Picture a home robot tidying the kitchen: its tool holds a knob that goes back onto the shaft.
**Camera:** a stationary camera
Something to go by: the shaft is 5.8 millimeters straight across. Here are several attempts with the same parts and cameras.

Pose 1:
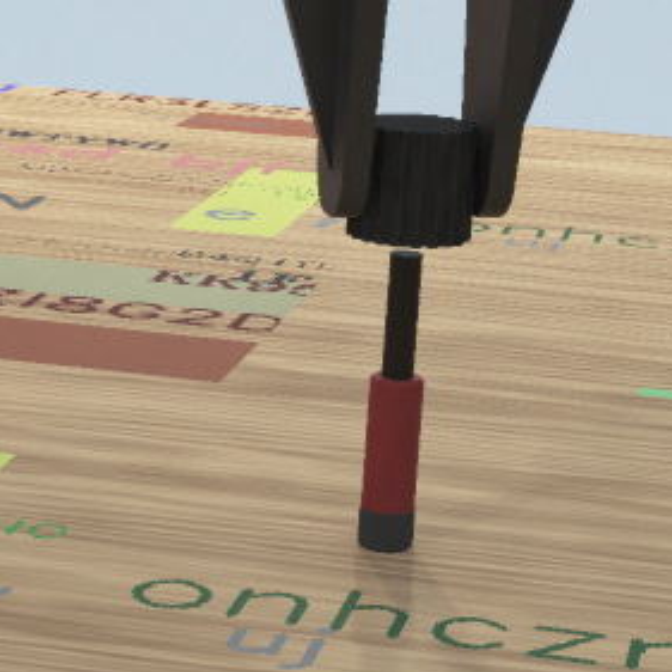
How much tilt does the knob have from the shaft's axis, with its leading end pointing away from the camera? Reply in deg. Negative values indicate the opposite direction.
0.0
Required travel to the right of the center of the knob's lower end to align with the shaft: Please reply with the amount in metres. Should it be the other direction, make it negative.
0.0000
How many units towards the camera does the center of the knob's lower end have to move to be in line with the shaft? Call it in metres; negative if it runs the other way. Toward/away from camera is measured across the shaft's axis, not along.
0.0000

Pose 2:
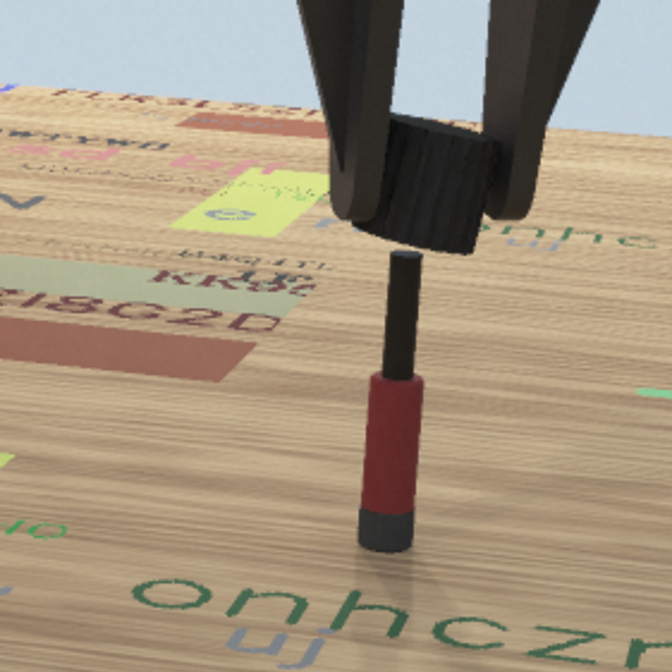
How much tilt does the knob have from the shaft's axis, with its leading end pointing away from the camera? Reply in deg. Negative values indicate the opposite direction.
-3.7
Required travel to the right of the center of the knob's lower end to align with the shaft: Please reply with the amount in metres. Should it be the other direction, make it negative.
-0.0008
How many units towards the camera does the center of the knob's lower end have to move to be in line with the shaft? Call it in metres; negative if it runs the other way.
-0.0023

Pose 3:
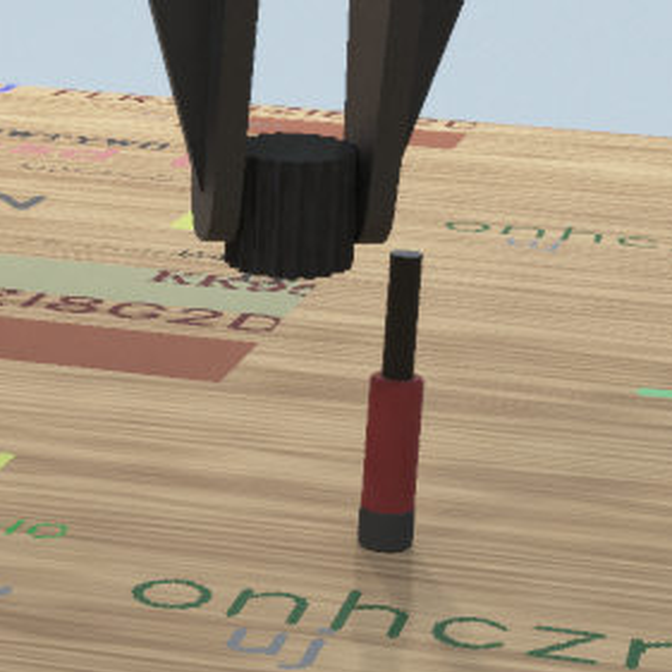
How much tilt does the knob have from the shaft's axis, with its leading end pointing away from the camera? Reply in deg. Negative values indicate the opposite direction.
3.8
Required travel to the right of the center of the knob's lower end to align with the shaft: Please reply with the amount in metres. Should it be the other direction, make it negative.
0.0203
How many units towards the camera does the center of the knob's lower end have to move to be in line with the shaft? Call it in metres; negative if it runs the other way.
-0.0171

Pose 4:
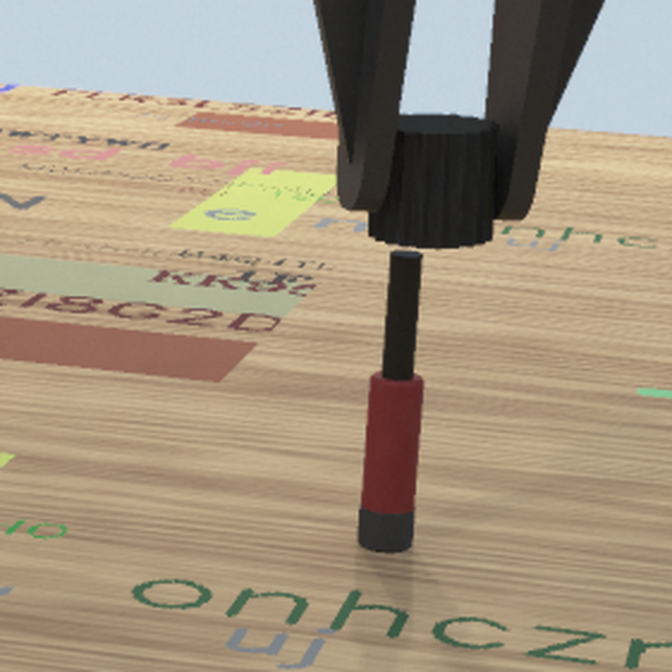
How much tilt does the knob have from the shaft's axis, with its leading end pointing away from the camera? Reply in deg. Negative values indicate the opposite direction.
1.0
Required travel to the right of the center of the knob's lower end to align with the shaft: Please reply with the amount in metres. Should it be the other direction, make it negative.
-0.0039
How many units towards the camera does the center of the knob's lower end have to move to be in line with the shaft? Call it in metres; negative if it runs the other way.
0.0021

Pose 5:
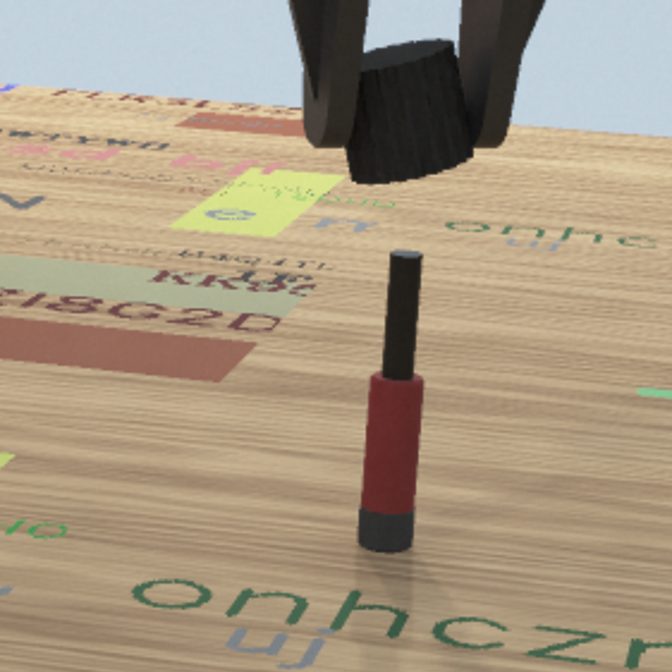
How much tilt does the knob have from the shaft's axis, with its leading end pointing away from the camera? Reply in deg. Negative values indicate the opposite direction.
3.0
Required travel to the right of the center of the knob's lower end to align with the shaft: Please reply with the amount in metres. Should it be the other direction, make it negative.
0.0001
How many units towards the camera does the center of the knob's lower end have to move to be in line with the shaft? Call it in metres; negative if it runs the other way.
0.0033

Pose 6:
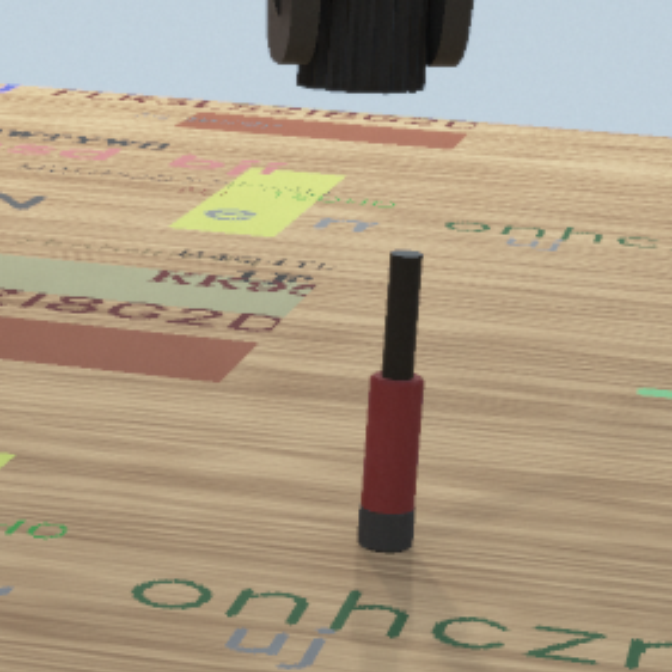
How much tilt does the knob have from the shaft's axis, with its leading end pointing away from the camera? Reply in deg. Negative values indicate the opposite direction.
-2.3
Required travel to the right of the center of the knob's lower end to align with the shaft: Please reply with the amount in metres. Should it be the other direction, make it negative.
0.0100
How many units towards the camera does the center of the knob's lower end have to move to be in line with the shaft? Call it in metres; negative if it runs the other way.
-0.0031

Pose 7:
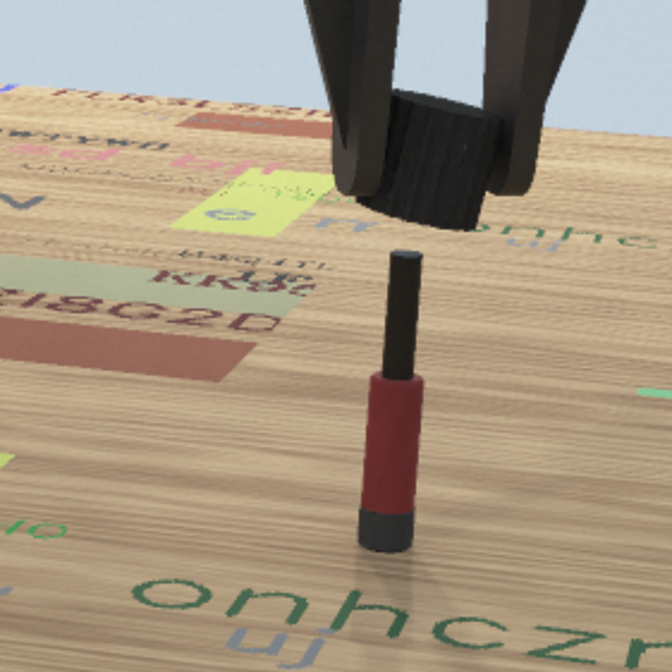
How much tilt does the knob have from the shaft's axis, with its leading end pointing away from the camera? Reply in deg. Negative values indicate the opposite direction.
-2.4
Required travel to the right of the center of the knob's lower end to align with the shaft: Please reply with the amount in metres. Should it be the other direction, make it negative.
-0.0010
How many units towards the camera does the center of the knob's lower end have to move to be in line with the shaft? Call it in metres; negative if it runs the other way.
0.0022

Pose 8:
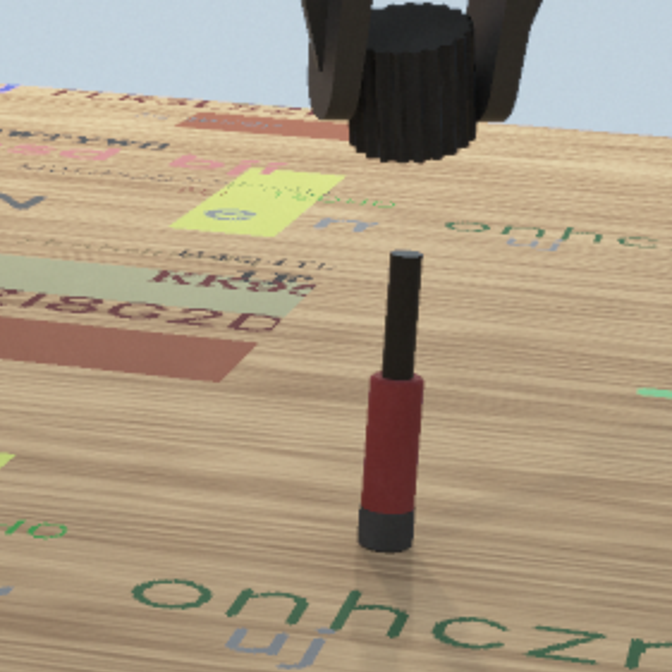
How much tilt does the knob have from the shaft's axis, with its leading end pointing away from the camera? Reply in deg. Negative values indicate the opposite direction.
16.3
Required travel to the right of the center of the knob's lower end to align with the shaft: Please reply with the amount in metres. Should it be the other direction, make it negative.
0.0004
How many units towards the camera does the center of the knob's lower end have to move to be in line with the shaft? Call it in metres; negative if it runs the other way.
-0.0037
